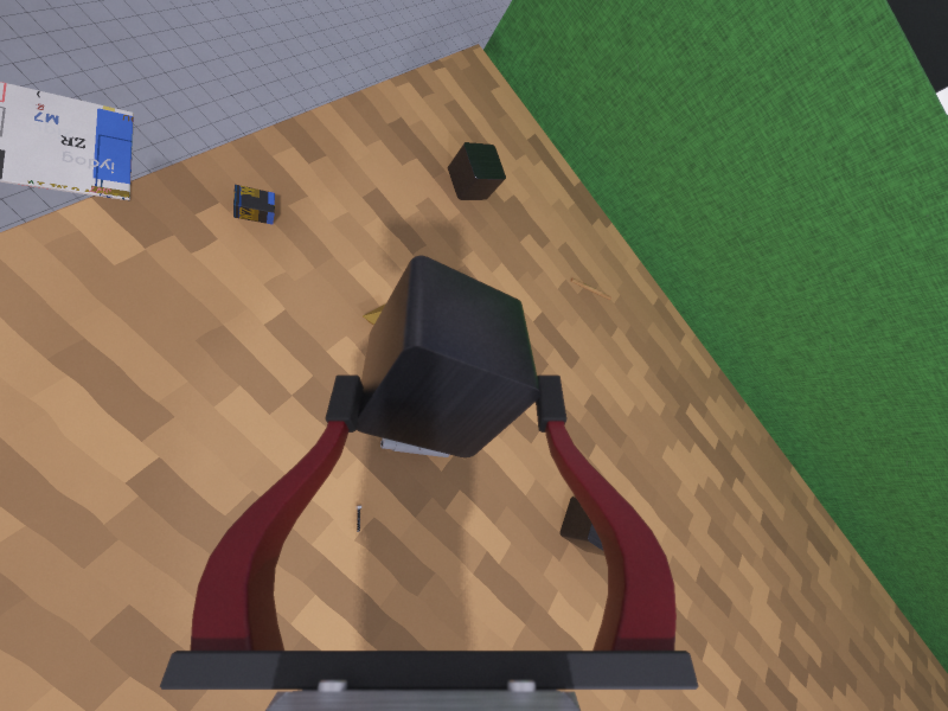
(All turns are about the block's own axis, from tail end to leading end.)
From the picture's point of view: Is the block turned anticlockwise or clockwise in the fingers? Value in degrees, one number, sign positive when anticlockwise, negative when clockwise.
-31
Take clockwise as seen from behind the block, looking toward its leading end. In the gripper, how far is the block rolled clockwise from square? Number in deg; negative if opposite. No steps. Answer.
31
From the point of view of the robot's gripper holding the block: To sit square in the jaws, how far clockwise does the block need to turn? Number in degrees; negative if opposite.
-31
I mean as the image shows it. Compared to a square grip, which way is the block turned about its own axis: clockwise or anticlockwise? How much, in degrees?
Clockwise, 31°
